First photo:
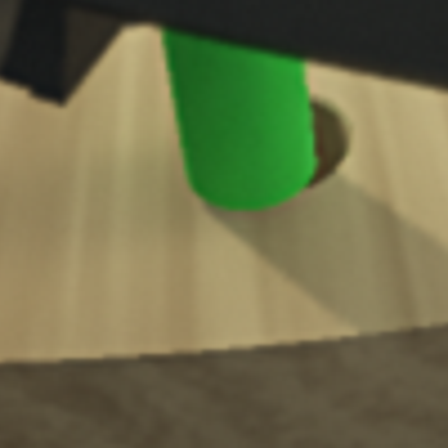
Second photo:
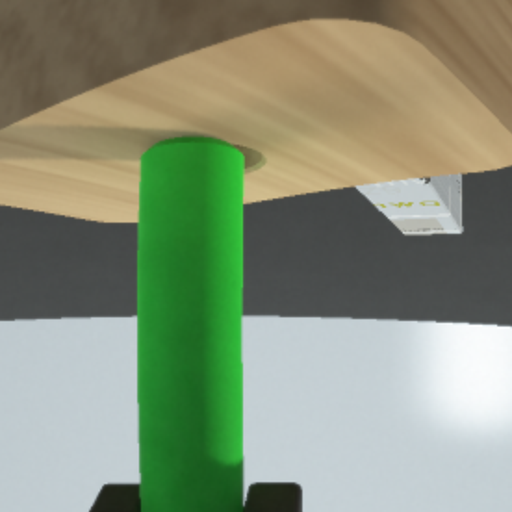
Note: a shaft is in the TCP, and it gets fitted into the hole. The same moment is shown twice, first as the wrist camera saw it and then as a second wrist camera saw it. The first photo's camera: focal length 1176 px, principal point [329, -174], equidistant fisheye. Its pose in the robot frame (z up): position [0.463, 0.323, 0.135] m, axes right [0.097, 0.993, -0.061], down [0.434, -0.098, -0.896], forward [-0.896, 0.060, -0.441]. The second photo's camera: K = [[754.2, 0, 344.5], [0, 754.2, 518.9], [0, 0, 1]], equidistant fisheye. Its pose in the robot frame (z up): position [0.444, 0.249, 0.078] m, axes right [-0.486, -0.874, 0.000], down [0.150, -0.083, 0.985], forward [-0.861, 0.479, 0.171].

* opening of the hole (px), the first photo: [273, 139]
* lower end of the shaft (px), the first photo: [251, 174]
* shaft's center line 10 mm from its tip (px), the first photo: [241, 107]
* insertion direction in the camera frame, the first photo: [0.06, 0.90, 0.44]
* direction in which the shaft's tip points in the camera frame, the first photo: [0.06, 0.90, 0.44]
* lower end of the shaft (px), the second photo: [192, 149]
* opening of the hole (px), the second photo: [202, 161]
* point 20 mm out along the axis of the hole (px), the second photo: [200, 290]
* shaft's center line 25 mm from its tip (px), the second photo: [189, 321]
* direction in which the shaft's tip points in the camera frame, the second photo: [0.00, -0.99, -0.17]
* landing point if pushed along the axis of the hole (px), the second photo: [192, 148]
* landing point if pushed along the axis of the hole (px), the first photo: [251, 175]
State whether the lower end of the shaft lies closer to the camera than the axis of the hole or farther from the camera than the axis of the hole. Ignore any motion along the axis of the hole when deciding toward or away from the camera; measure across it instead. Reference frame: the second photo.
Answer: closer
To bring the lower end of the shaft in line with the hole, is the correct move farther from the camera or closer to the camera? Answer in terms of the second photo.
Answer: farther
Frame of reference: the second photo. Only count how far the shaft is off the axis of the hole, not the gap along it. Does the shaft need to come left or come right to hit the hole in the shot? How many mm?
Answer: Right, 1.6 mm
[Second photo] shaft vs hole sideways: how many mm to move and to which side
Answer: 1.6 mm, right
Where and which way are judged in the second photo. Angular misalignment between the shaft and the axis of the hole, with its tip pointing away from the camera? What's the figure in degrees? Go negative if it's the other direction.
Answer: 0.0
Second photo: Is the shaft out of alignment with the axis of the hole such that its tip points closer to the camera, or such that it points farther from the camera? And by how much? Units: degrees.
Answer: 0.0 degrees
